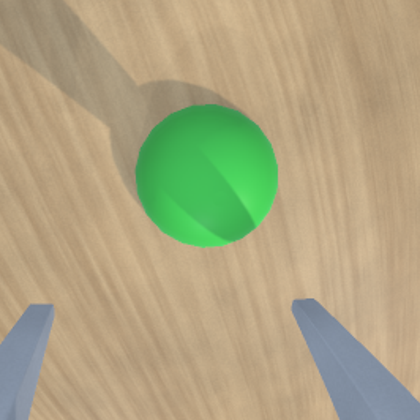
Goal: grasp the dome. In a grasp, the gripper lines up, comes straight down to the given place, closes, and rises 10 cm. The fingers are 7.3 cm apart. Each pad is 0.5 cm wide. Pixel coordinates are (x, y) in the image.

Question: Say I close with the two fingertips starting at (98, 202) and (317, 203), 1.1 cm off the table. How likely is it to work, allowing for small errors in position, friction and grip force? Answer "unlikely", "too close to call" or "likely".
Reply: too close to call
